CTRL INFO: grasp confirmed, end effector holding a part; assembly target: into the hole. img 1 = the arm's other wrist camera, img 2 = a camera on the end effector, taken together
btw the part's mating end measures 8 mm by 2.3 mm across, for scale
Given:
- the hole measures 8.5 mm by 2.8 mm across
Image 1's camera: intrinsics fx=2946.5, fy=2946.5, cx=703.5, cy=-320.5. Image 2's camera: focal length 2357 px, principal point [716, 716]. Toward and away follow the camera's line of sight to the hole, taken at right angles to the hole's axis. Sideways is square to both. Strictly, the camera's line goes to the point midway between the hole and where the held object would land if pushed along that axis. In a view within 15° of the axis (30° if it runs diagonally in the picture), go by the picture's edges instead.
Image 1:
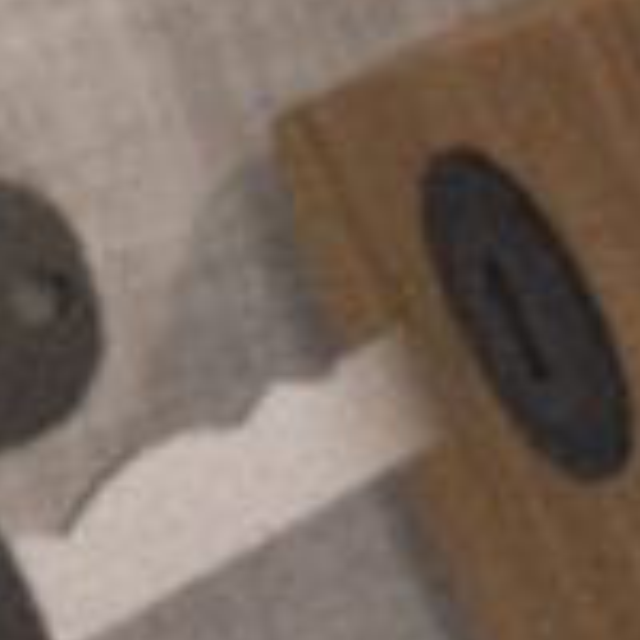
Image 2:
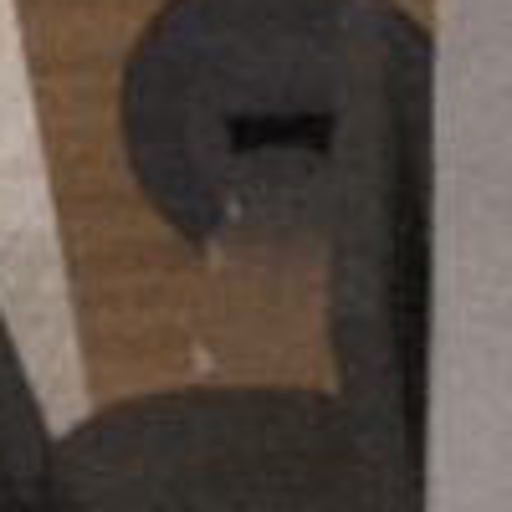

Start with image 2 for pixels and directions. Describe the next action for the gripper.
It's lined up and straight, so push it straight in.
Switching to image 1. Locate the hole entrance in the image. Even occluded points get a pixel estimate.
[515, 319]
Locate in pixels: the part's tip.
[461, 347]
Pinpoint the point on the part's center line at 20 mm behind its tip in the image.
[169, 509]
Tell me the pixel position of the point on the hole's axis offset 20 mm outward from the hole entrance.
[228, 476]
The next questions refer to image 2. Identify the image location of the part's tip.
[286, 162]
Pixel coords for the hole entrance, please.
[291, 133]
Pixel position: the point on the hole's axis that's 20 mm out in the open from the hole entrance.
[261, 288]
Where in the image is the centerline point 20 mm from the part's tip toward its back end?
[256, 325]
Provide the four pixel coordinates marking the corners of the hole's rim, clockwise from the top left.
[223, 114], [354, 112], [358, 152], [229, 153]
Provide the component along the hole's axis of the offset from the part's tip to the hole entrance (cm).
0.4 cm
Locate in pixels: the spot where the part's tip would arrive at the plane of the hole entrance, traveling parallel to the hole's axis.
[291, 135]
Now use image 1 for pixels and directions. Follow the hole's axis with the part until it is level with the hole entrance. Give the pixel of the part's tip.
[514, 318]
